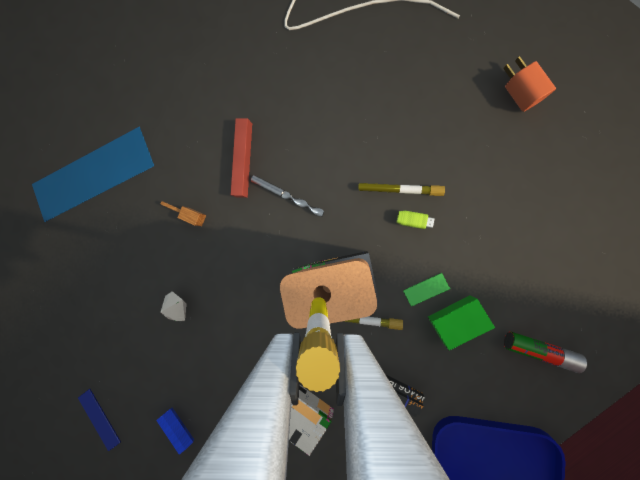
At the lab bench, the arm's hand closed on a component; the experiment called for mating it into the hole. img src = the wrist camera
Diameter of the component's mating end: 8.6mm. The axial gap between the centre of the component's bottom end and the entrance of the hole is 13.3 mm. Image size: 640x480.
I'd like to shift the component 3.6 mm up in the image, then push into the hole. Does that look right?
No. Tilt the component's rear end 9° left, pivoting on its leading end. Then make that move, and push it straight in.
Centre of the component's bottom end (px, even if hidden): (318, 304)
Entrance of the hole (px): (322, 294)
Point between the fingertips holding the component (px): (318, 340)
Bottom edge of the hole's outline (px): (322, 303)
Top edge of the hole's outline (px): (322, 285)
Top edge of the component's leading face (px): (318, 297)
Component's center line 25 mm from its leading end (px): (318, 314)
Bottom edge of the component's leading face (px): (318, 311)
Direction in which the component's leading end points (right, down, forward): [0.00, 0.05, 1.00]
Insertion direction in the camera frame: [0.15, 0.02, 0.99]
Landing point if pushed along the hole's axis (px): (322, 300)
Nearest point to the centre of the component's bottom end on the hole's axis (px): (318, 298)
